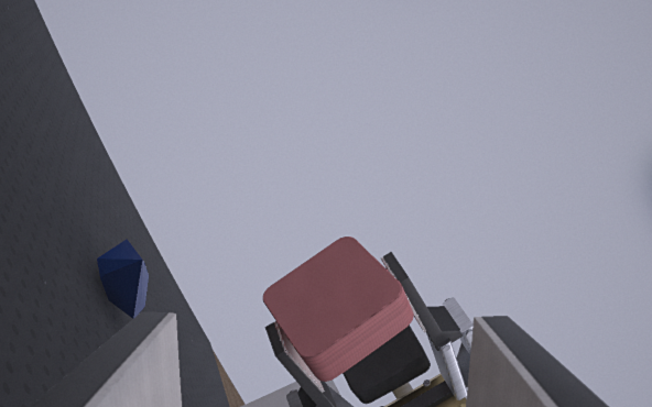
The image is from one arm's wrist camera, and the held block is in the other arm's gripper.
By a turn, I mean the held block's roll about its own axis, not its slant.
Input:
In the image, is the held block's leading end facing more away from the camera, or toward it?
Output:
Toward
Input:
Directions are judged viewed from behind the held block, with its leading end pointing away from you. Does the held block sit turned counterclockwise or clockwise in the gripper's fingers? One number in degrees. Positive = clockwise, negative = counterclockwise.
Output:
10
